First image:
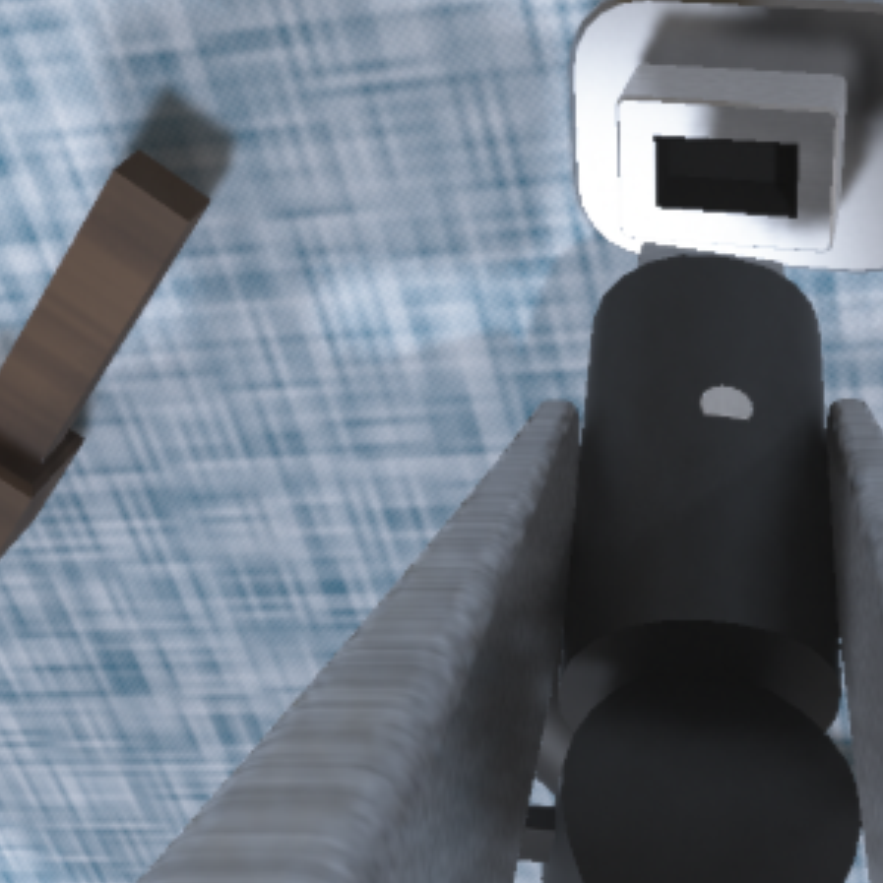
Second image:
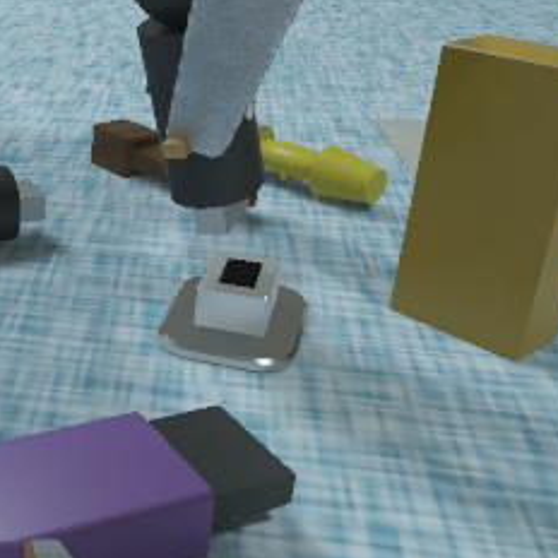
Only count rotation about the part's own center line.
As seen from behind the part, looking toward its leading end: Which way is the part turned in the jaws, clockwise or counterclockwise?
clockwise

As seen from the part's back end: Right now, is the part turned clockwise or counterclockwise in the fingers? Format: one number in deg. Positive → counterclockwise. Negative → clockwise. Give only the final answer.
-12

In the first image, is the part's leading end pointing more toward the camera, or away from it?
away

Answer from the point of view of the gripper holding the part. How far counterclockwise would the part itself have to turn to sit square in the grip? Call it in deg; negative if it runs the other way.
12
